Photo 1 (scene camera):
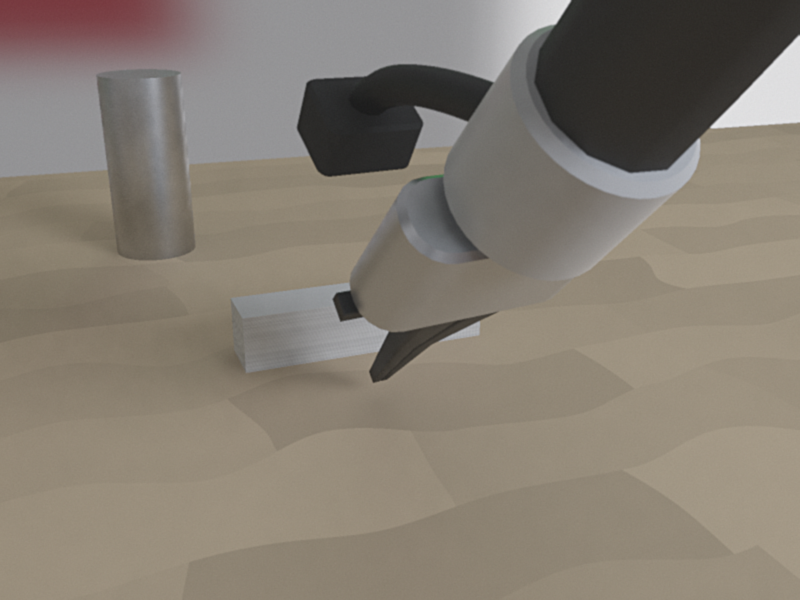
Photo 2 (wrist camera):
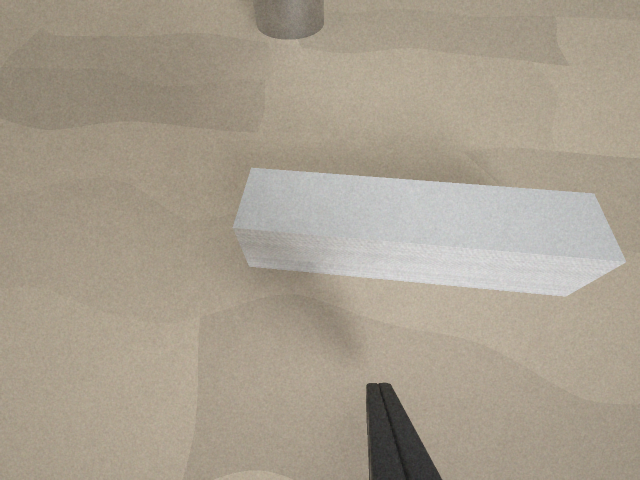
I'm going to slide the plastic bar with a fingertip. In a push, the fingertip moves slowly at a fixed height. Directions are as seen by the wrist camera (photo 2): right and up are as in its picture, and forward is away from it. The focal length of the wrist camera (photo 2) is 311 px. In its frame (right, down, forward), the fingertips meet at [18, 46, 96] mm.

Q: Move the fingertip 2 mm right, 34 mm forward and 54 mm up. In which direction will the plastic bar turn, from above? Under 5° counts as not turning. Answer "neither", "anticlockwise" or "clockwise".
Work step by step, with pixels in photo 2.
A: The push goes from [377, 389] to [367, 220].
In photo 2, it goes mostly up.
The center of mass is at [409, 232]. Projected to the push's height, it's at [406, 240].
The push's line passes left of the center of mass.
Pushing up, left of the center of mass, turns it clockwise.
Answer: clockwise

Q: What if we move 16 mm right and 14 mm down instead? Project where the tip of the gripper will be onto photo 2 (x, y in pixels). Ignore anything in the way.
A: [429, 435]
